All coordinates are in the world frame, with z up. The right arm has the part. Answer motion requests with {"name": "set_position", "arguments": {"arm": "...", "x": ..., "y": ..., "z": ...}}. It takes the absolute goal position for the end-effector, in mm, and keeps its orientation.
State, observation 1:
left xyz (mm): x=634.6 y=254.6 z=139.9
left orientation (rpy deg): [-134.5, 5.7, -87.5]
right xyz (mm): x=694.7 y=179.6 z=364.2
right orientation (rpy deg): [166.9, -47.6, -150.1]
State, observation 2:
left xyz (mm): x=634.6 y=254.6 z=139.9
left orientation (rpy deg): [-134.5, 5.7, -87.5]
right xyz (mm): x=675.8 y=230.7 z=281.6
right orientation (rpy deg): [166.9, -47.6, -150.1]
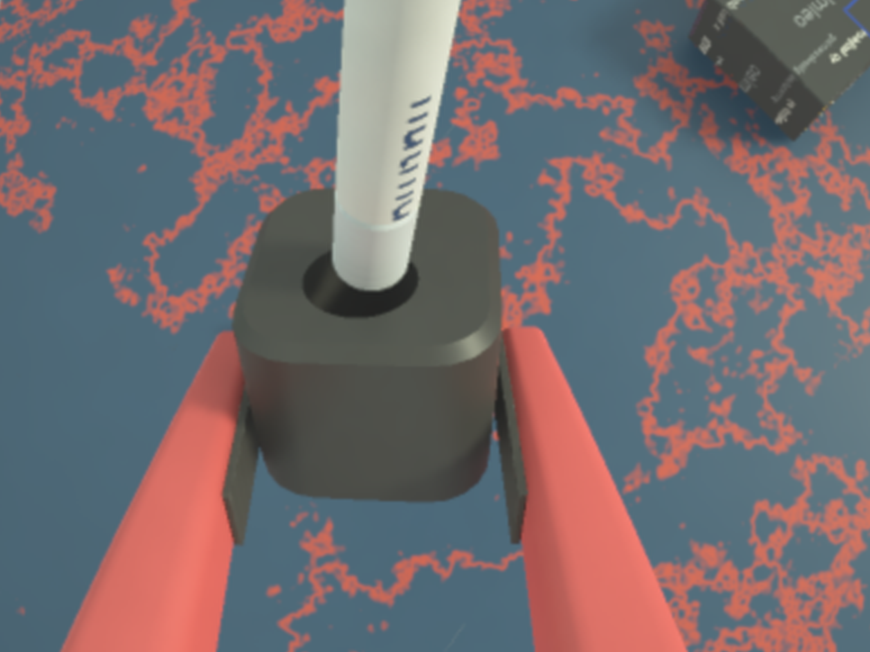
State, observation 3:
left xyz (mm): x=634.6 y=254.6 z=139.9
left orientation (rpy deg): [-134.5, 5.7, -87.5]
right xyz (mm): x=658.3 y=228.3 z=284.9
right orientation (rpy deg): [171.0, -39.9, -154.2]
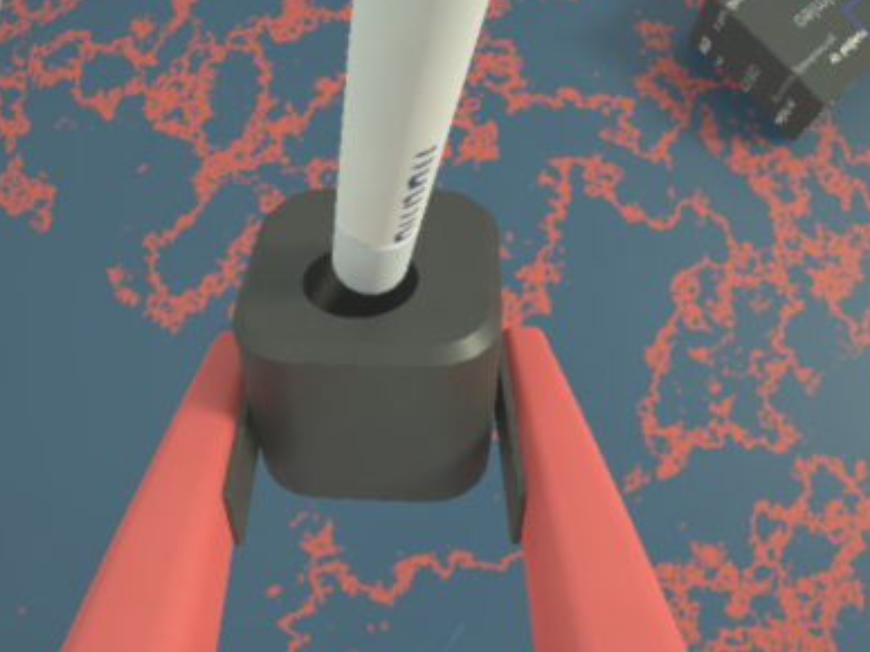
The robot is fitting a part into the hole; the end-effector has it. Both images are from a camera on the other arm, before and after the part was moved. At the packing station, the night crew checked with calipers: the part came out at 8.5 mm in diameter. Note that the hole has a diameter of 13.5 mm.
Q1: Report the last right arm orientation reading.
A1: [171.0, -39.9, -154.2]
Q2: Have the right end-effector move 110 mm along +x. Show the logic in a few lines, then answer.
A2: Now at x=658.3 y=228.3 z=284.9
Move by x=110.0 y=0.0 z=0.0
x: 658.3 + 110.0 = 768.3
y: 228.3 + 0.0 = 228.3
z: 284.9 + 0.0 = 284.9
Answer: {"name": "set_position", "arguments": {"arm": "right", "x": 768.3, "y": 228.3, "z": 284.9}}
